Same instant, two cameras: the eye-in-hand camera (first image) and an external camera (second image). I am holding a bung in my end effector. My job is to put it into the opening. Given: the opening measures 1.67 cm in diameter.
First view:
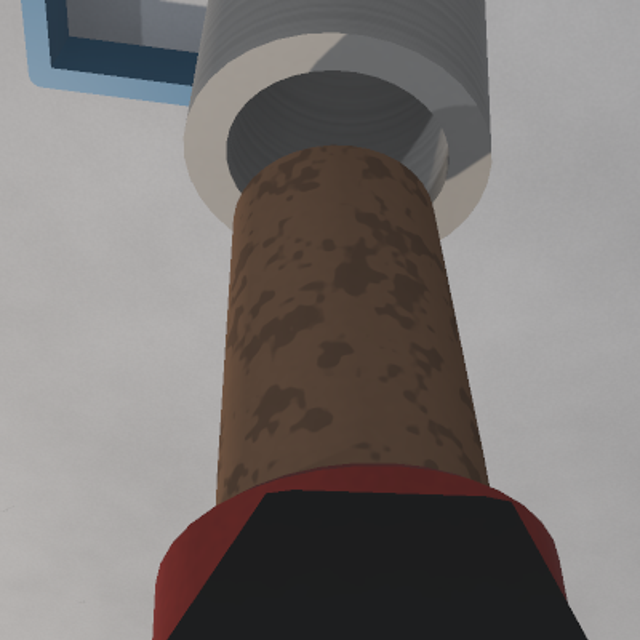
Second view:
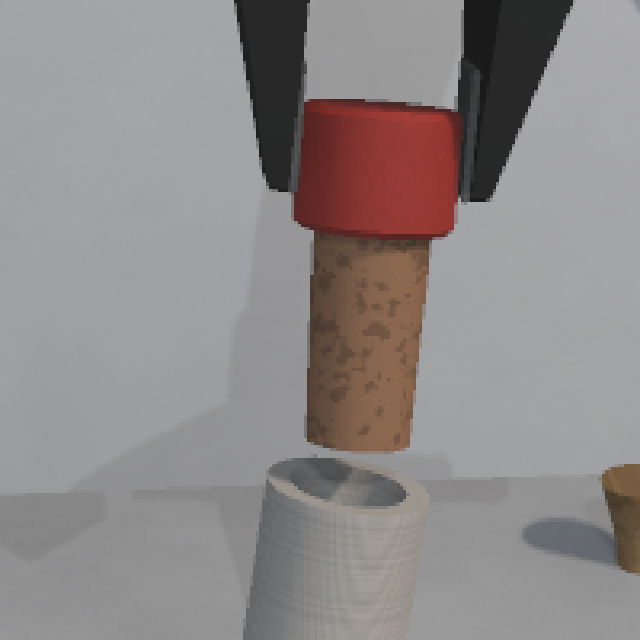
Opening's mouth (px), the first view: (337, 160)
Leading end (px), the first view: (334, 226)
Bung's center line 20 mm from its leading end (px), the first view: (349, 441)
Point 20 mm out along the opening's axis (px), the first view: (323, 369)
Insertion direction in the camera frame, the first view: [0.02, -0.79, 0.62]
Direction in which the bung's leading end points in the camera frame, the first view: [-0.08, -0.74, 0.67]
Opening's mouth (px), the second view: (348, 485)
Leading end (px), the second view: (357, 440)
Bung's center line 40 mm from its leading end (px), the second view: (378, 155)
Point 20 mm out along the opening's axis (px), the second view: (369, 348)
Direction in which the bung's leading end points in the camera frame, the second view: [-0.07, 0.99, 0.11]
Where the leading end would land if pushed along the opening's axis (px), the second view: (350, 485)
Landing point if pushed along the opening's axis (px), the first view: (338, 163)

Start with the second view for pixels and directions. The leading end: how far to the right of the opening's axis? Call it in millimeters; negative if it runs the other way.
0.3

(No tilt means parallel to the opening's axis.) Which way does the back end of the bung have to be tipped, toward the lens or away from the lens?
Toward the lens

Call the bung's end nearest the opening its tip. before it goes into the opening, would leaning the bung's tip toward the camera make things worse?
yes

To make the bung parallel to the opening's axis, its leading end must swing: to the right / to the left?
Left

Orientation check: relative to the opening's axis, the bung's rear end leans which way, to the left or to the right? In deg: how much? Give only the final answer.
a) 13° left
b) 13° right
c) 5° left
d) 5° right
c
